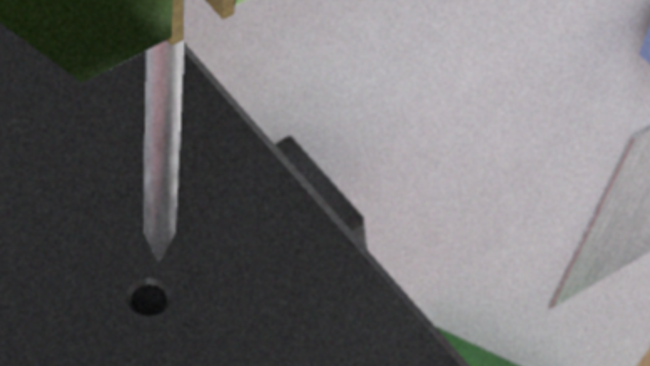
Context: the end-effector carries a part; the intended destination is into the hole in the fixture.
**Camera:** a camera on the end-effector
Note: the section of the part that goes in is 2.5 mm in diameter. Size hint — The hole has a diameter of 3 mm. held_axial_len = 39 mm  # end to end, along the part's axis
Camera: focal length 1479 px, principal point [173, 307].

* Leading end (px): [158, 259]
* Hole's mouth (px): [148, 297]
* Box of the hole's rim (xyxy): [130, 282, 167, 312]
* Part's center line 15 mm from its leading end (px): [162, 127]
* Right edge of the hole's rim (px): [167, 297]
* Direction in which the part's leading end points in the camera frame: [-0.03, 0.59, 0.81]
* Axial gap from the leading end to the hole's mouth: 6 mm
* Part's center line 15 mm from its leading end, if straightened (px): [158, 138]
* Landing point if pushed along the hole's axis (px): [158, 302]
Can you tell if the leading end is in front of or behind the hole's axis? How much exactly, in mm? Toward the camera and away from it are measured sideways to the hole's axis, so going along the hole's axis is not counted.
0 mm
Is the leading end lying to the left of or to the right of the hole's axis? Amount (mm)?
1 mm right
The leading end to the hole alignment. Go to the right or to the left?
Left
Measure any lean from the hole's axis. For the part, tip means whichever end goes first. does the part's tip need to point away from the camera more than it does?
yes
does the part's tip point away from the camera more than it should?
no
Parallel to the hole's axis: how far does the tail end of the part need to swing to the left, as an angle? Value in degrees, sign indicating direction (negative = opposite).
1
